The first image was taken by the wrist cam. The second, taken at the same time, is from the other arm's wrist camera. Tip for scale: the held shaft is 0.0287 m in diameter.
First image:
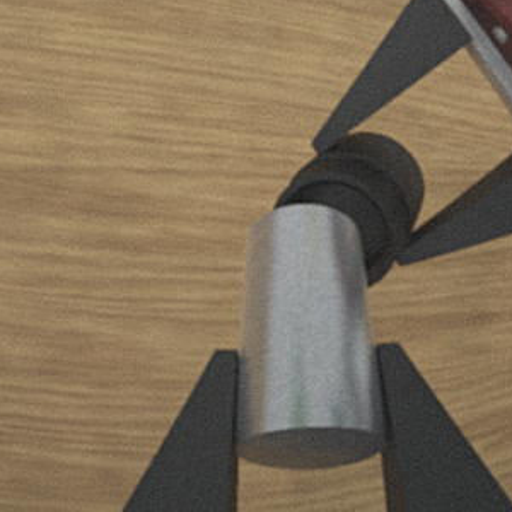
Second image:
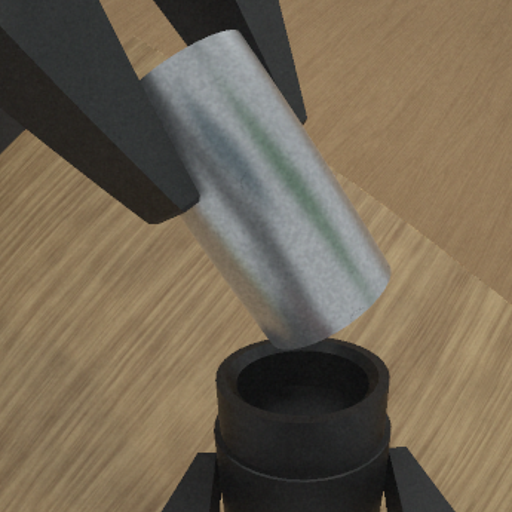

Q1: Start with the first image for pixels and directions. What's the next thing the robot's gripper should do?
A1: Swing the held shaft's rear end 21 degrees left and 24 degrees toward the top of the picture, pivoting on its tip. Move the held shaft 2.8 mm right and 4.5 mm toward the bottom of the picture. Then guide it straight in.
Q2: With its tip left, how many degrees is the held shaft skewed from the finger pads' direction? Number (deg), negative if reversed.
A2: 0
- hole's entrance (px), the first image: [332, 235]
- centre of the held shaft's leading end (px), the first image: [302, 244]
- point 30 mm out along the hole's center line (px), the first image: [294, 286]
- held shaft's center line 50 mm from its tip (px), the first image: [310, 434]
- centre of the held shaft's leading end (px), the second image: [328, 301]
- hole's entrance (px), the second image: [302, 372]
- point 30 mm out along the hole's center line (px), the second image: [302, 237]
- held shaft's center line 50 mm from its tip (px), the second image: [186, 90]
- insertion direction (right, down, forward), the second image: [0.01, 0.97, 0.25]
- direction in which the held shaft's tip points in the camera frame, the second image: [0.54, 0.81, 0.23]
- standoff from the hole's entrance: 16.8 mm
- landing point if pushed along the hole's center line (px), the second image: [327, 373]
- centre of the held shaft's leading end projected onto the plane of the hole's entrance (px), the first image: [323, 219]
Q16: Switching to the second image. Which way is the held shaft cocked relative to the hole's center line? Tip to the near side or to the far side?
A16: far side
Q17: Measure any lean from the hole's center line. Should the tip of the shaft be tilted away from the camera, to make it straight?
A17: No
